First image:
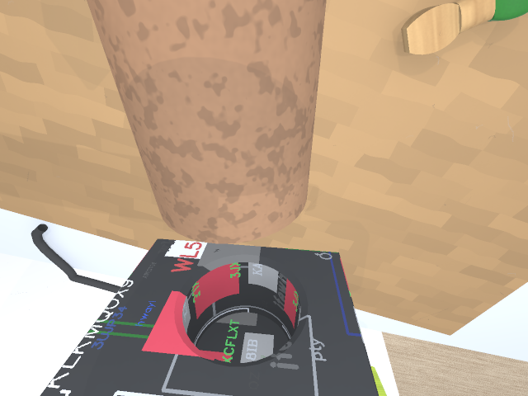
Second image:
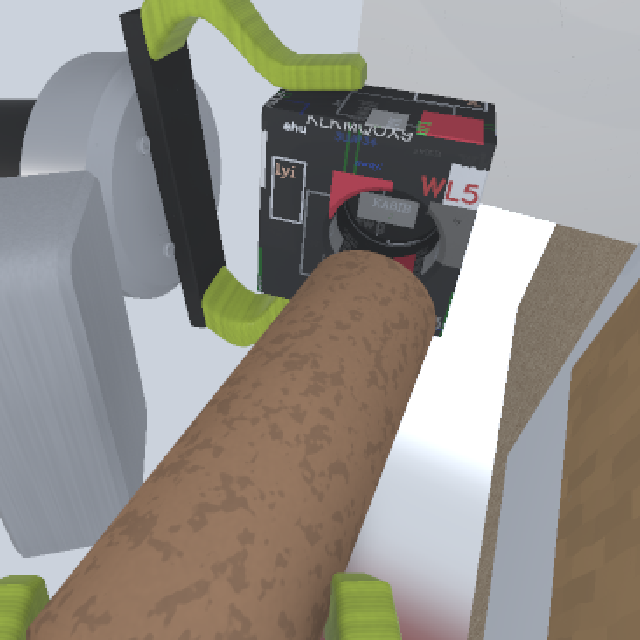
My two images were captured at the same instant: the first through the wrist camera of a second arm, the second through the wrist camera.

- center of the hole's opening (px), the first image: [242, 297]
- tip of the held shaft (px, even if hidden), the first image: [235, 199]
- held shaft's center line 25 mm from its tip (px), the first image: [219, 51]
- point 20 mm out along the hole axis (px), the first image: [241, 227]
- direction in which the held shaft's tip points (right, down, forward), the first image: [0.02, 0.81, 0.59]
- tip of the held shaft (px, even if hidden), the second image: [371, 303]
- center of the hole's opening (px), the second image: [381, 242]
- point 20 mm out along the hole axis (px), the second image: [367, 291]
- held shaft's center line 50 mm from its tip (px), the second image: [252, 510]
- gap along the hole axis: 25.3 mm
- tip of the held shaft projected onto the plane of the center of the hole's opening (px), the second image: [389, 239]
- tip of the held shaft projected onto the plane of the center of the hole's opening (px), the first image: [237, 291]
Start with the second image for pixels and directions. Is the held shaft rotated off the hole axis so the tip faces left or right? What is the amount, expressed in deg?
right, 9°
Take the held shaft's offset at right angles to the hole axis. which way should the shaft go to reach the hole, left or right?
left
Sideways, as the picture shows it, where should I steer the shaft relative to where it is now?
Further left
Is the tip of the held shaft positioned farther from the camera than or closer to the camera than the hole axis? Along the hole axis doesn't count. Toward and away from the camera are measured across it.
closer
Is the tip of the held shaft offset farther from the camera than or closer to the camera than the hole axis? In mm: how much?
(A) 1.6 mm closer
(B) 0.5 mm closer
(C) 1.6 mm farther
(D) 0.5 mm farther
A
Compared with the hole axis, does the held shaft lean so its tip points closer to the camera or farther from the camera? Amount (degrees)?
farther, 2°
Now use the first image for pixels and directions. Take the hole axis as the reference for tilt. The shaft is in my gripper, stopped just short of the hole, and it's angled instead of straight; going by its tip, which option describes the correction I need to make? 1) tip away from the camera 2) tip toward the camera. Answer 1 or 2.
2
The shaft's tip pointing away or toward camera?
away
